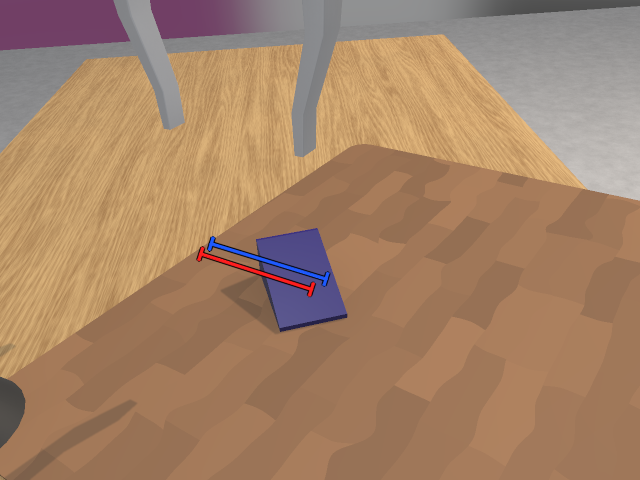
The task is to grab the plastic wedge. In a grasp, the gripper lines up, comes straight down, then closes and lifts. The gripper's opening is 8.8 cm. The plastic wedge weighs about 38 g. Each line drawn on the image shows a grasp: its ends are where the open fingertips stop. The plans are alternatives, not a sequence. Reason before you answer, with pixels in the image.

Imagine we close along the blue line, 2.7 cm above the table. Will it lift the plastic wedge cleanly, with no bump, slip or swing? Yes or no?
Open fingertips: (211, 243) and (325, 279)
Way in: clear.
Between the pads: nothing. They close 0.5 cm short of it.
Answer: No

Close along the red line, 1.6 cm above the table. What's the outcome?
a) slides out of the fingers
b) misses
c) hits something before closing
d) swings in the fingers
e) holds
Open fingertips: (200, 253) and (311, 289)
Way in: clear.
The fingers overlap it by 0.5 cm from their tips.
They meet a corner or a slope.
That's too steep for friction to hold.
Answer: a
